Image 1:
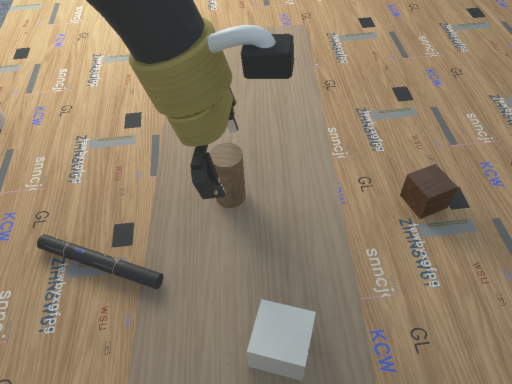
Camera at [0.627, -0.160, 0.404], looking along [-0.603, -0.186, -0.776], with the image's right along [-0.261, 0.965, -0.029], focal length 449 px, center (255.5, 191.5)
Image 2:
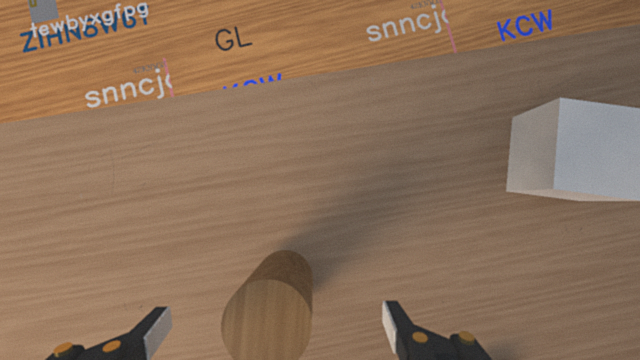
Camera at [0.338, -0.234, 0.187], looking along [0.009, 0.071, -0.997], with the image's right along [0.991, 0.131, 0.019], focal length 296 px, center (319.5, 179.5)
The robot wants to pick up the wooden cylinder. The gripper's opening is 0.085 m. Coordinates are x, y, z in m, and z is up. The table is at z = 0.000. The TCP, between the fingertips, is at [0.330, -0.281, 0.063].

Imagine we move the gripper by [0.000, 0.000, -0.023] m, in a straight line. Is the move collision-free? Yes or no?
Yes
